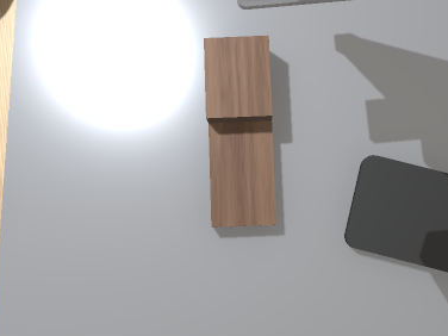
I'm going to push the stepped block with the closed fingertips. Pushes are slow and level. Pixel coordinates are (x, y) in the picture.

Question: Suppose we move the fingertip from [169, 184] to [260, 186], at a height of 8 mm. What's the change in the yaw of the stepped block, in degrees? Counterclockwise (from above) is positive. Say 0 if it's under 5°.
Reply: 29
